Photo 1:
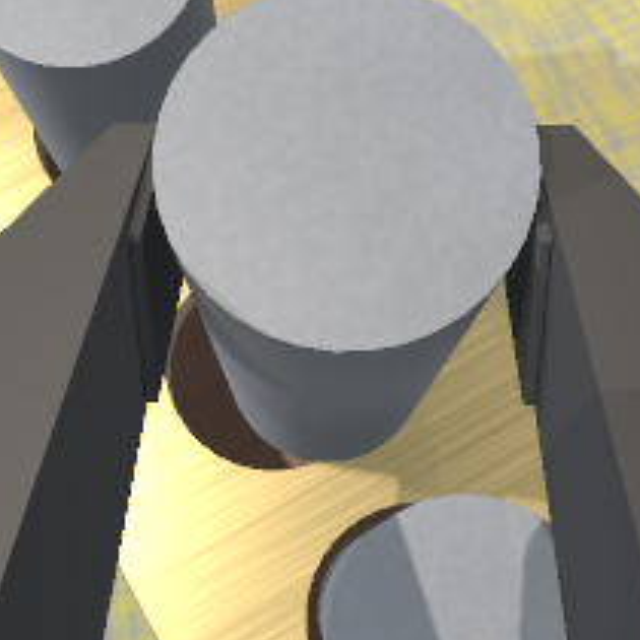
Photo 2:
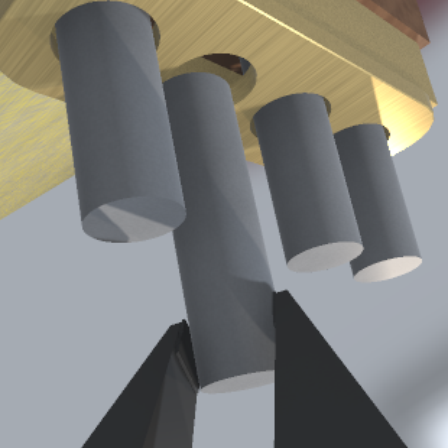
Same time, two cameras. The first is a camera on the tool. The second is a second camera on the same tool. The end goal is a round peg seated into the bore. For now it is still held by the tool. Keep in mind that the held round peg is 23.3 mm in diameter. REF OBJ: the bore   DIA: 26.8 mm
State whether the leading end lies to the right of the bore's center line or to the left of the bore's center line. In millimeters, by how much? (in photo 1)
Right, 6 mm

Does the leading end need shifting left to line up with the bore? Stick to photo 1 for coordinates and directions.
Yes
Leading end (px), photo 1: [326, 364]
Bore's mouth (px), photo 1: [274, 360]
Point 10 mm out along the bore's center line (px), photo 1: [272, 346]
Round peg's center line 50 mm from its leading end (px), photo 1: [335, 275]
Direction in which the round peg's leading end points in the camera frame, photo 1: [-0.02, 0.21, 0.98]
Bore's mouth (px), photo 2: [210, 85]
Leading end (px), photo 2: [190, 98]
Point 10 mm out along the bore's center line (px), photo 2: [217, 115]
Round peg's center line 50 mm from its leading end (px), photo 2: [222, 261]
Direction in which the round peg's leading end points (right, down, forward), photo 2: [-0.19, -0.94, 0.28]
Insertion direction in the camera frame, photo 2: [-0.19, -0.94, 0.28]
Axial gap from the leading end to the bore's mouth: 3 mm
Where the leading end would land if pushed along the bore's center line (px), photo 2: [188, 90]
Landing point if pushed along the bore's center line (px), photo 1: [326, 367]
